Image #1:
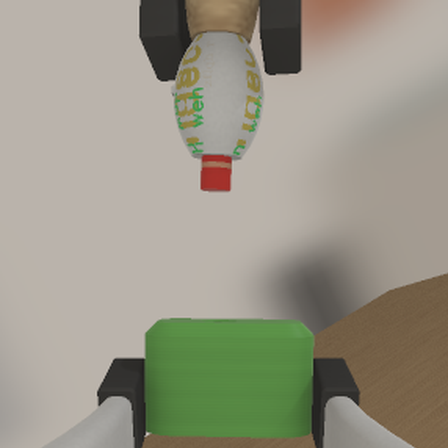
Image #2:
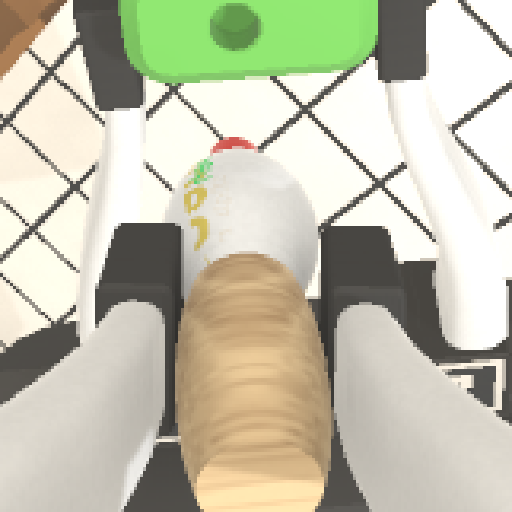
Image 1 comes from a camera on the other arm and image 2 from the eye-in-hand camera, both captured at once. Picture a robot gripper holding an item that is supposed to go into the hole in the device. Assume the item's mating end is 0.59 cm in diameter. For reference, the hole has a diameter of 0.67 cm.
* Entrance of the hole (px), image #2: (234, 28)
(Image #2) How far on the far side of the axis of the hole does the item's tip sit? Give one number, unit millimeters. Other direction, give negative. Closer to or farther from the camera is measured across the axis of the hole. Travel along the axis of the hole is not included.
+4.6
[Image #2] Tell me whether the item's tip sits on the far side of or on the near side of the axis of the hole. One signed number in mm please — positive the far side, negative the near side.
+4.6
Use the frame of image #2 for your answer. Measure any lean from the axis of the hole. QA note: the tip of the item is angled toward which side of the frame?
Left
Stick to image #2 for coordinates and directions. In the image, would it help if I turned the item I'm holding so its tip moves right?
Yes
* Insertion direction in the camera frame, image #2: [-0.03, -0.57, 0.82]
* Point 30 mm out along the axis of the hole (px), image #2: (236, 143)
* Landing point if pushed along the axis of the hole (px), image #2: (232, 59)
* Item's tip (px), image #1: (215, 190)
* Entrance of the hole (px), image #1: (219, 320)
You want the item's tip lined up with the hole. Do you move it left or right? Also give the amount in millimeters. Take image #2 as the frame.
Right, 0.3 mm
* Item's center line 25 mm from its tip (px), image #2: (244, 284)
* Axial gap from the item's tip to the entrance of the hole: 25.4 mm
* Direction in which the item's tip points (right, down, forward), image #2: [-0.07, -0.58, 0.81]
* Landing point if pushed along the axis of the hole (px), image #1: (214, 322)
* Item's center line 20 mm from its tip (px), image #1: (219, 80)
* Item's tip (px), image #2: (233, 157)
